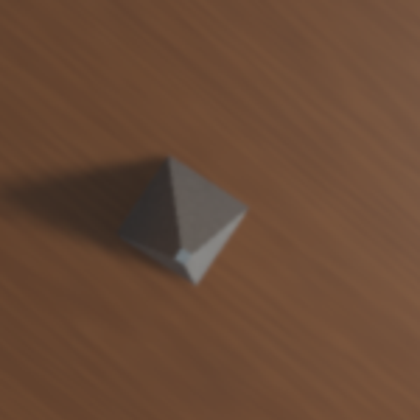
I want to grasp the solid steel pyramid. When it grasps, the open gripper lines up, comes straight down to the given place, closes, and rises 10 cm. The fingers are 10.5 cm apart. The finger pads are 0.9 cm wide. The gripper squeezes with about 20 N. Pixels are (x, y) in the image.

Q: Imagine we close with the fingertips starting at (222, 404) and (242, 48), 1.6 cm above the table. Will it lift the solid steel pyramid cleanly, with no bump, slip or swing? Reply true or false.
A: false
